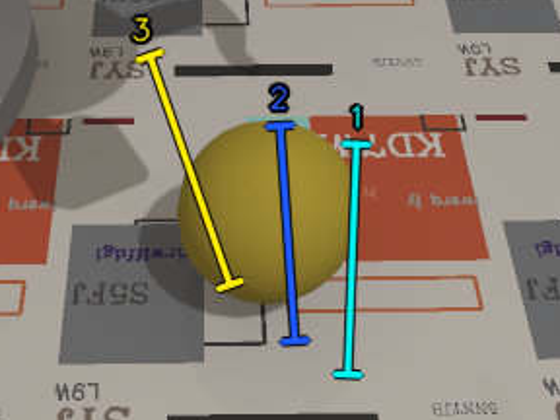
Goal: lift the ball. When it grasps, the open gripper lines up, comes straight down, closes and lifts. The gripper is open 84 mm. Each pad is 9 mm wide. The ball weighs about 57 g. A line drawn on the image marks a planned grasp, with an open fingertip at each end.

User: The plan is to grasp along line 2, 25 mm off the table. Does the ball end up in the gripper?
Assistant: Yes
